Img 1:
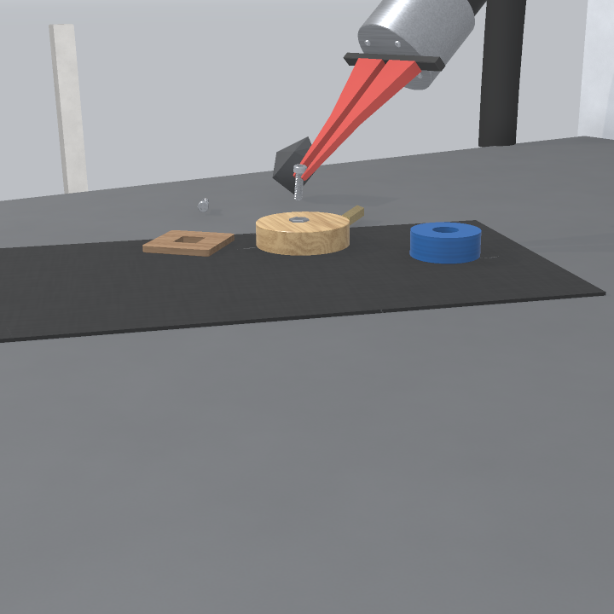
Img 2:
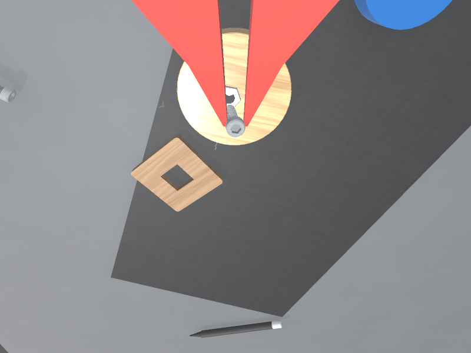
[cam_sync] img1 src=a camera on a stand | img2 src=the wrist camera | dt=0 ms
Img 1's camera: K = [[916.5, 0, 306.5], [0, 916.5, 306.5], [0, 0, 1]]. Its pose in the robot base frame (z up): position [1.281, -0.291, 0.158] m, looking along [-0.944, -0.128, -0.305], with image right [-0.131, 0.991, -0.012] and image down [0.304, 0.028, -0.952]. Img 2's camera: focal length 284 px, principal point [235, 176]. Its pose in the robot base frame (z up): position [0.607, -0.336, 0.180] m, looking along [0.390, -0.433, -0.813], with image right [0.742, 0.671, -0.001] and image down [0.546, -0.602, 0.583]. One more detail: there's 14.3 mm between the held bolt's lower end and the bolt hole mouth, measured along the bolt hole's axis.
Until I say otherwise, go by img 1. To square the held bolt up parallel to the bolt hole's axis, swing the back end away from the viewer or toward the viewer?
away
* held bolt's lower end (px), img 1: [298, 199]
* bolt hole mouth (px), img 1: [299, 218]
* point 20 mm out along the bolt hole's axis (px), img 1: [298, 190]
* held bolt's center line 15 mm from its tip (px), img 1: [299, 178]
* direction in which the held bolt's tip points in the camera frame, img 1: [-0.07, 0.91, 0.41]
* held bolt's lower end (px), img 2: [229, 109]
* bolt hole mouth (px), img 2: [228, 98]
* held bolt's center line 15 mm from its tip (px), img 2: [233, 120]
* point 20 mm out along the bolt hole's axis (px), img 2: [228, 111]
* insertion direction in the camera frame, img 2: [0.00, -0.58, 0.81]
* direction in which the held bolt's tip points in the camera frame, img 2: [-0.14, -0.57, 0.81]
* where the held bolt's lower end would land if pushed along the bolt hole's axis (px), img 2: [230, 100]
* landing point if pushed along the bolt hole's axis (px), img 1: [298, 218]
